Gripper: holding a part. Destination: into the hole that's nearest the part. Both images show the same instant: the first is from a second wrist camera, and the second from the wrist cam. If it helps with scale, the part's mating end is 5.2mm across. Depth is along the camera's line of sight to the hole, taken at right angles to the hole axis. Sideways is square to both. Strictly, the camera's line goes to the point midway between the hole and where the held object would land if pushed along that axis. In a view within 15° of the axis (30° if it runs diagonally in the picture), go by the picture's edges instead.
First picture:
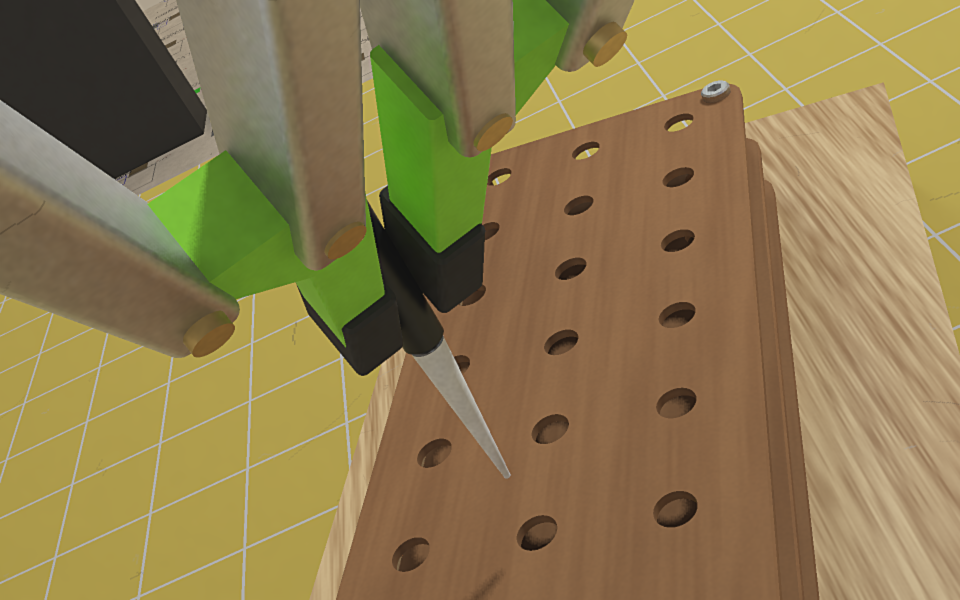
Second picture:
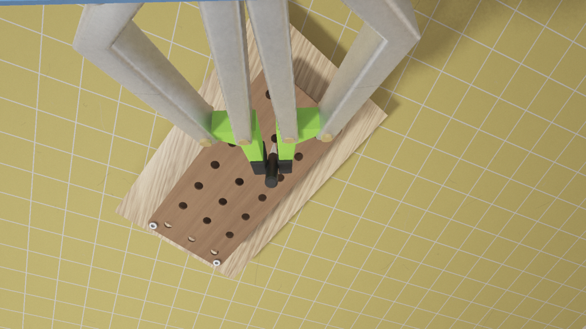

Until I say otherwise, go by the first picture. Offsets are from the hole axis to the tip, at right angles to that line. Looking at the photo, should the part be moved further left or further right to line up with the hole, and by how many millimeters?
Further left, 1 mm
